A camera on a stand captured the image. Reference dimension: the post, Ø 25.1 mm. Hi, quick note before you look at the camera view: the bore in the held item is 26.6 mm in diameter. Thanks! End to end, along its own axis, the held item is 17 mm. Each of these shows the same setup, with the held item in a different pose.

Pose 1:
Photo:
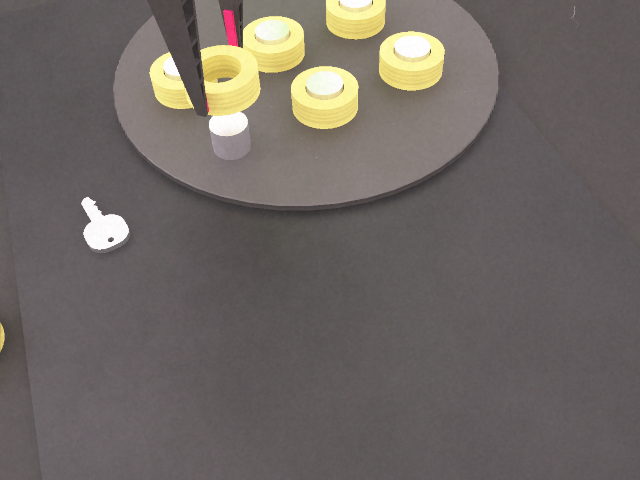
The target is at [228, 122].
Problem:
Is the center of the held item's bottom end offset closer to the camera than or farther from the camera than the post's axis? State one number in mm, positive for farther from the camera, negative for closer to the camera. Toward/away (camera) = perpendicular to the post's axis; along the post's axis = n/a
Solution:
0.0

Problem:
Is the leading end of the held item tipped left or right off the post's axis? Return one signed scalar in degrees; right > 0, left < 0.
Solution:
0

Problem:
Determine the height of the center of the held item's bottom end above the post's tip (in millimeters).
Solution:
25.7 mm

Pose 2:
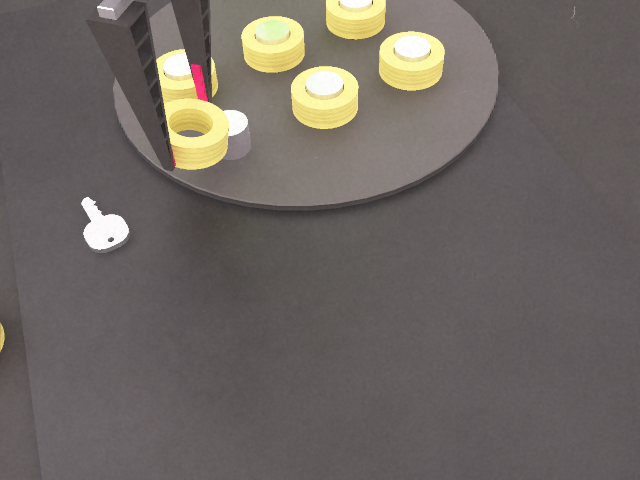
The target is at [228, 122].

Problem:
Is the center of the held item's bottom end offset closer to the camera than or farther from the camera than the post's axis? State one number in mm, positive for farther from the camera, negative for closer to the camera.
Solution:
-18.3

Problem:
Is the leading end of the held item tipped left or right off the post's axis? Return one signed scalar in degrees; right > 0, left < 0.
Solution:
-10

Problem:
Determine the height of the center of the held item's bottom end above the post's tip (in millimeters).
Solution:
4.2 mm

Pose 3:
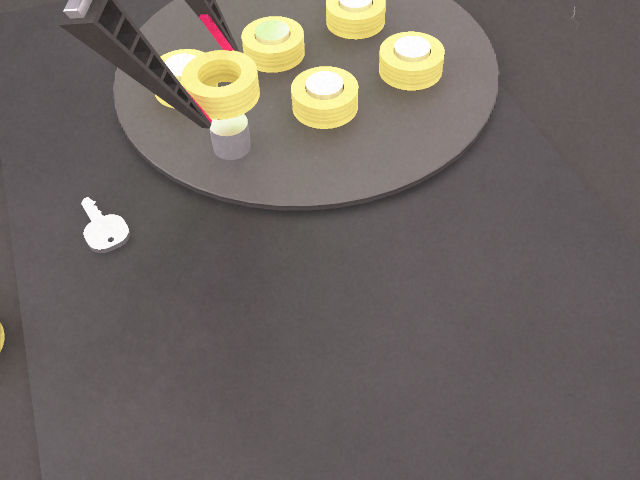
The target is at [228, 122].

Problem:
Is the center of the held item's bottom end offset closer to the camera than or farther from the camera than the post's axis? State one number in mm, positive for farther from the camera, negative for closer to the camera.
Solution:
0.5

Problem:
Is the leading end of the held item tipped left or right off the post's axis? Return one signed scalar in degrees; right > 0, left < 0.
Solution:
0

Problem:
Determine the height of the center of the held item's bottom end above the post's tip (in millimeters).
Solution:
22.1 mm

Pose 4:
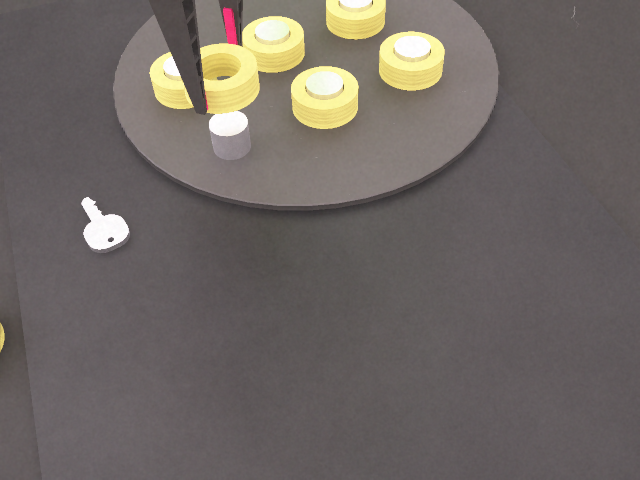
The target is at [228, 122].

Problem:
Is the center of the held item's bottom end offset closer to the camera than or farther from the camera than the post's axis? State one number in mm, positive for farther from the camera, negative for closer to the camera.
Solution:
0.0

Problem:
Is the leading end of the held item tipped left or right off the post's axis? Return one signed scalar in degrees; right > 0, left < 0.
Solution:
0

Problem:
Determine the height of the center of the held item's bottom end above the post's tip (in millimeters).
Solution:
27.1 mm
